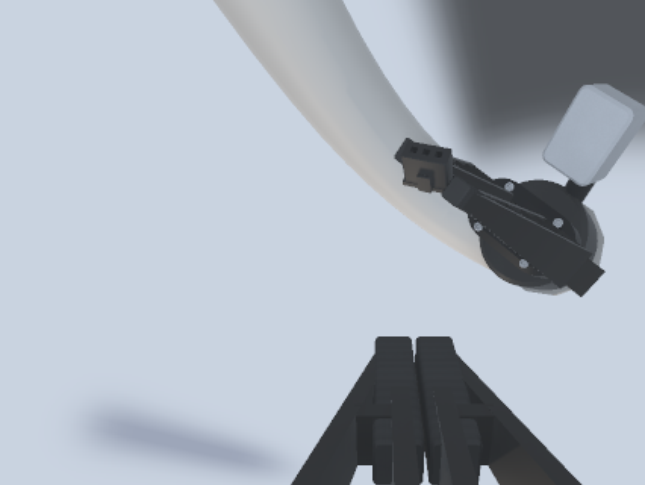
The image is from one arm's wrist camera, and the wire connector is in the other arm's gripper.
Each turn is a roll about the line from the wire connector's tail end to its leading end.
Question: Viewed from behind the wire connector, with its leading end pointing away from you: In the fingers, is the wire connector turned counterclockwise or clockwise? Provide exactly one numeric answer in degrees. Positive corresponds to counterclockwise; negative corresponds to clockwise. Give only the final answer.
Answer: -27

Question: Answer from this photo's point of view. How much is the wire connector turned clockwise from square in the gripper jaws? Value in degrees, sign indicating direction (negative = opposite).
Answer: -27

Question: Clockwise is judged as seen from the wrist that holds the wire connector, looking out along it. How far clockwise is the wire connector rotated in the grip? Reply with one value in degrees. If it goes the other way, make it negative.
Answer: 27

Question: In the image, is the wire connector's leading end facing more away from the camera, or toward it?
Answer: Toward
